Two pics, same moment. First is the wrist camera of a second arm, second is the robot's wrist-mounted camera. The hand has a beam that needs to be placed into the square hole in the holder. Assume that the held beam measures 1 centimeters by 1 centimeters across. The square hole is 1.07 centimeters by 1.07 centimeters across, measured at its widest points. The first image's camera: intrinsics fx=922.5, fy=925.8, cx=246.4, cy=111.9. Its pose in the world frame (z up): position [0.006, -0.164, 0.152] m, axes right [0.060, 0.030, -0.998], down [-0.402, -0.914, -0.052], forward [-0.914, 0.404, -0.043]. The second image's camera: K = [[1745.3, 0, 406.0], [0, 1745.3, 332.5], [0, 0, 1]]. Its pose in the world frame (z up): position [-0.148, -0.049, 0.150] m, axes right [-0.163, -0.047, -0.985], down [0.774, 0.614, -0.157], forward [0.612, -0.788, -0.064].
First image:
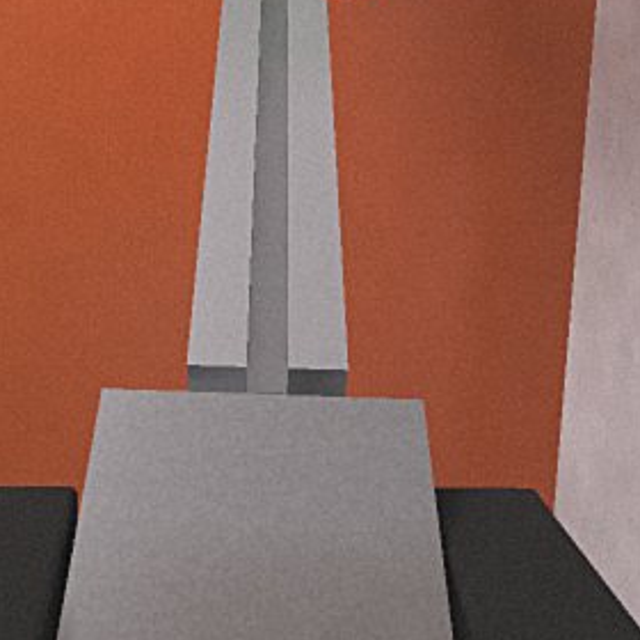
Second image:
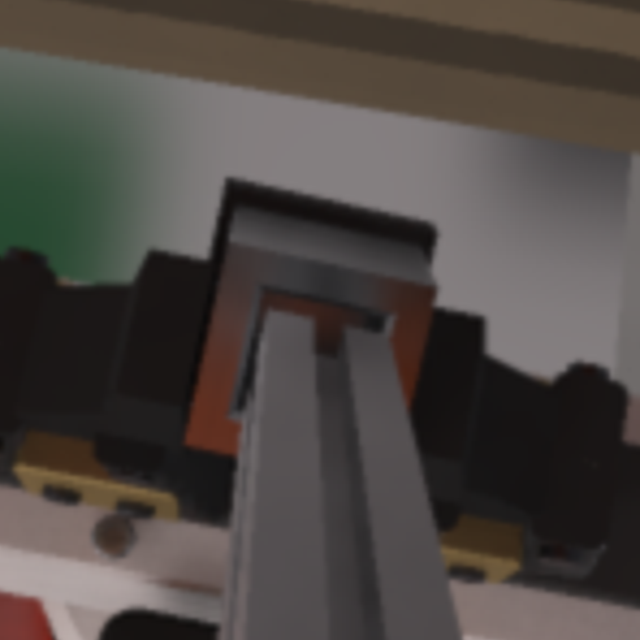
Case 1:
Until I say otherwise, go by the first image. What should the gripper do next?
It's lined up and straight, so guide it straight in.
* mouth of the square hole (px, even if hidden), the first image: (259, 477)
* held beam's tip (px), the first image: (266, 412)
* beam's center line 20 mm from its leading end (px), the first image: (270, 194)
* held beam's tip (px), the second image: (314, 380)
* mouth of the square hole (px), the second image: (310, 366)
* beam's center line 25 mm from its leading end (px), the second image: (319, 470)
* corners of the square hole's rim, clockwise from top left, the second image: (262, 292), (387, 319), (358, 439), (235, 413)
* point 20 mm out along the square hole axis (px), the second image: (314, 430)
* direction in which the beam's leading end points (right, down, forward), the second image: [-0.06, -0.21, 0.97]
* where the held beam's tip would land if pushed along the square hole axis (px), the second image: (314, 368)
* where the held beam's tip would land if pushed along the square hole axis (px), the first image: (264, 476)
